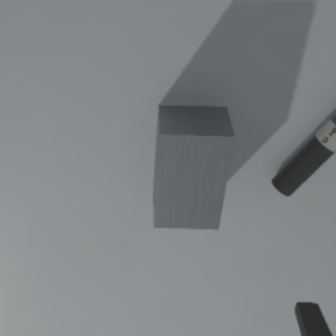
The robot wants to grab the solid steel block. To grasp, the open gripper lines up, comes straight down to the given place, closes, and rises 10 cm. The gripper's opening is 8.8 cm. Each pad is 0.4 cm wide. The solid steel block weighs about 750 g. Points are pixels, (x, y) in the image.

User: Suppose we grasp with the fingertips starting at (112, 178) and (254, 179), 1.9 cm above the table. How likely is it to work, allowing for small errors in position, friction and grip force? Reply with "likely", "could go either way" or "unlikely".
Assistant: likely
